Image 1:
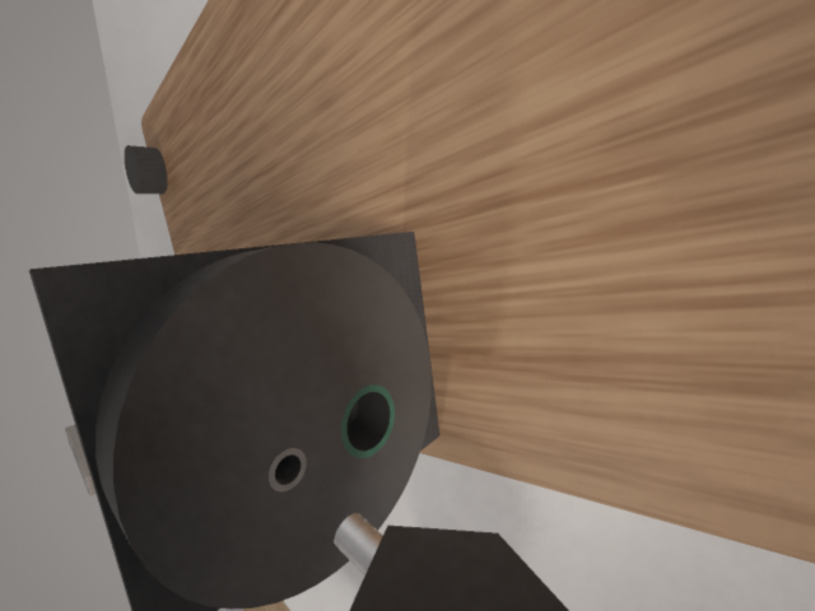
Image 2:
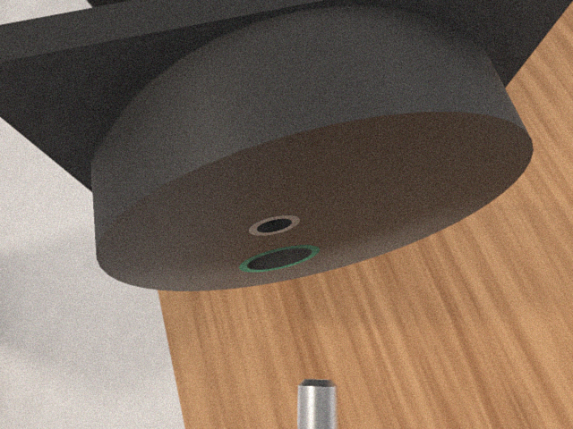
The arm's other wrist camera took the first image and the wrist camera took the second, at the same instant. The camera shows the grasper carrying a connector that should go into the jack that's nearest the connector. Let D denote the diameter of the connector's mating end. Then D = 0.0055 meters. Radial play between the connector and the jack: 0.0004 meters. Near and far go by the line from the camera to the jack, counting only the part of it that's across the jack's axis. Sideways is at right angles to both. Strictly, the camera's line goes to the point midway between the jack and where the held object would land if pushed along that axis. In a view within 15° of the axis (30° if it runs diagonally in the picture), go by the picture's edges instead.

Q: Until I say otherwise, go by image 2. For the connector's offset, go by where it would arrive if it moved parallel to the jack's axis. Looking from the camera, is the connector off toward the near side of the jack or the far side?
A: Near side
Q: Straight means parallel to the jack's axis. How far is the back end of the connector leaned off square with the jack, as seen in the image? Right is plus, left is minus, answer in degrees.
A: -14°
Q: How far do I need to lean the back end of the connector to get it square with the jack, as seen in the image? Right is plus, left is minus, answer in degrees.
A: 14°
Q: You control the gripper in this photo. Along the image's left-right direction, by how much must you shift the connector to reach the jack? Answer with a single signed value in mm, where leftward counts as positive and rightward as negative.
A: +1.1 mm
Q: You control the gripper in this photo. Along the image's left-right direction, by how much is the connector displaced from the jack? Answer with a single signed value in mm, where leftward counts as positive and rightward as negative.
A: -1.1 mm
